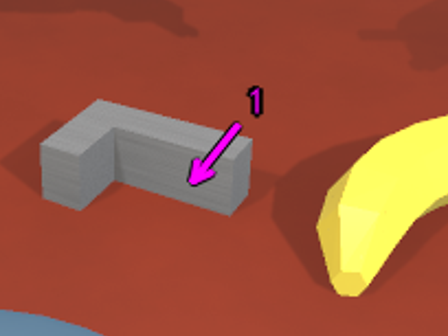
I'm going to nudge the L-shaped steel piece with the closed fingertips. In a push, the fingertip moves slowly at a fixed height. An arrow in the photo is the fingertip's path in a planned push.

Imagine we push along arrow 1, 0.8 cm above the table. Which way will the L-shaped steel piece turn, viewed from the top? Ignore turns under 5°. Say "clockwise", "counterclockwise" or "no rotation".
clockwise
